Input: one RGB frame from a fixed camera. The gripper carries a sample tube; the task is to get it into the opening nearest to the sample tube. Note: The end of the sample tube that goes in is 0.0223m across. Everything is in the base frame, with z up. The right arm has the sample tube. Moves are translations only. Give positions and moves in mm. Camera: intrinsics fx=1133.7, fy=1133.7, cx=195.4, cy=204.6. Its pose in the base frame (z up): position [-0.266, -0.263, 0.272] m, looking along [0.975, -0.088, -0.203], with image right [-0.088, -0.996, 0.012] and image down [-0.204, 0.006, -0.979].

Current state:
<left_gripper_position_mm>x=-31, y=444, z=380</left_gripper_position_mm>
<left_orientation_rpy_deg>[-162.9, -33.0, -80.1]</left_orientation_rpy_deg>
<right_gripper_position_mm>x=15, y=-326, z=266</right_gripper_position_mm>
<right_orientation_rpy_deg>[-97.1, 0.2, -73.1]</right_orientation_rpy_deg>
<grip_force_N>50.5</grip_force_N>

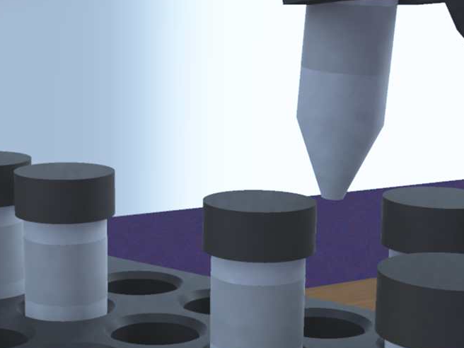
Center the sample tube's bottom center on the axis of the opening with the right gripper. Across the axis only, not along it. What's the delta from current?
x=-1, y=2, z=0
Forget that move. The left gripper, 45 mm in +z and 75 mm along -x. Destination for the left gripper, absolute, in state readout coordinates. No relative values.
x=-106, y=444, z=425
